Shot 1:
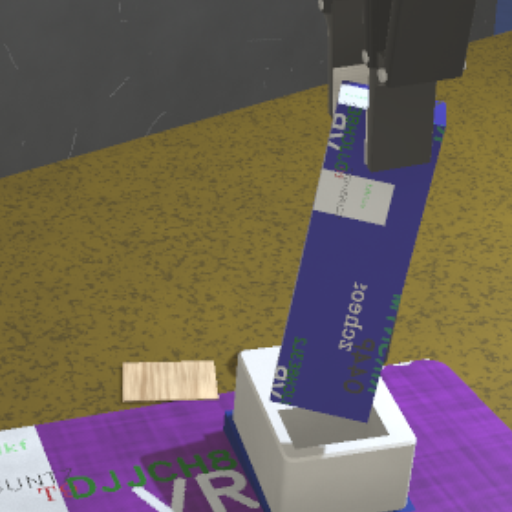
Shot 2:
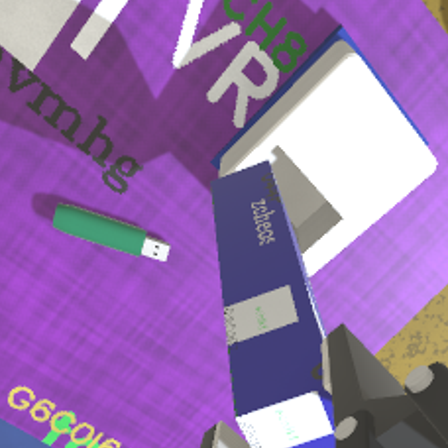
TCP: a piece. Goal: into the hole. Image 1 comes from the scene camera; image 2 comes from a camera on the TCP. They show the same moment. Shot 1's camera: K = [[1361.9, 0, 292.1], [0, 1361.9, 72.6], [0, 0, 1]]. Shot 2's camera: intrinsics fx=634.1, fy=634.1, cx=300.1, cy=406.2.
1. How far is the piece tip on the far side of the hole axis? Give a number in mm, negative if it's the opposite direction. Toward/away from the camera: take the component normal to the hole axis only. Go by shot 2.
-3.0
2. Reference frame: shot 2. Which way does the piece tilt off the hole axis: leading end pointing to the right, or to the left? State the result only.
left
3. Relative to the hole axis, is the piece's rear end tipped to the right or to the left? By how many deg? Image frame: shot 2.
5° right
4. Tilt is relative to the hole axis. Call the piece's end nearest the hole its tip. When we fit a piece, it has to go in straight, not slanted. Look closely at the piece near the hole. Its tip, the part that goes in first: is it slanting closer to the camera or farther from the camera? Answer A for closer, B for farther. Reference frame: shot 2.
A
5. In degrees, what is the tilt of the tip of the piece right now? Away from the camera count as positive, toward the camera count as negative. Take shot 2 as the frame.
-5°
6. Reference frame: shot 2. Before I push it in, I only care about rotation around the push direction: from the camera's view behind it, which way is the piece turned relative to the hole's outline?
Clockwise
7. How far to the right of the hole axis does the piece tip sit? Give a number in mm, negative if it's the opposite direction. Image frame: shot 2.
-13.7
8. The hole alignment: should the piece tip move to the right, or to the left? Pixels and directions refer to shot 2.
right
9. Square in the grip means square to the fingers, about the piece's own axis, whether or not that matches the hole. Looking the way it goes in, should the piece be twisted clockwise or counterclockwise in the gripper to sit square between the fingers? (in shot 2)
It should be twisted counterclockwise in the gripper.
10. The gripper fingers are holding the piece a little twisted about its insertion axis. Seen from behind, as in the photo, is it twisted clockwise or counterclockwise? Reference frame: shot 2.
Clockwise
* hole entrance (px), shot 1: [333, 422]
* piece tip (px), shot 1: [320, 395]
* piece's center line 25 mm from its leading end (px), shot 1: [333, 344]
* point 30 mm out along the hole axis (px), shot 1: [340, 365]
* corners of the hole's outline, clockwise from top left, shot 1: [277, 410], [368, 397], [389, 435], [295, 449]
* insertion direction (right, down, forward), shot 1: [-0.09, 0.90, 0.42]
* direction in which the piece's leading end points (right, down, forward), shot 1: [-0.19, 0.91, 0.37]
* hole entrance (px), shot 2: [290, 203]
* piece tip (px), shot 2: [257, 218]
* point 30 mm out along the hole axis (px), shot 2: [293, 229]
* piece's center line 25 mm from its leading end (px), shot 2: [264, 247]
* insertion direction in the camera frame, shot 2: [-0.06, -0.60, 0.80]
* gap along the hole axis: 23.1 mm
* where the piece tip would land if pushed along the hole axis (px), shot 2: [257, 198]
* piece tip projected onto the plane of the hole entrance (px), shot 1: [315, 439]
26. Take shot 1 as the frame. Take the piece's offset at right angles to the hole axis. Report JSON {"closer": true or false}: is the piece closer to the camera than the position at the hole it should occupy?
{"closer": true}
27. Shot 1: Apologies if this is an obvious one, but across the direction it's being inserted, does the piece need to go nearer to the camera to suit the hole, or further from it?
further
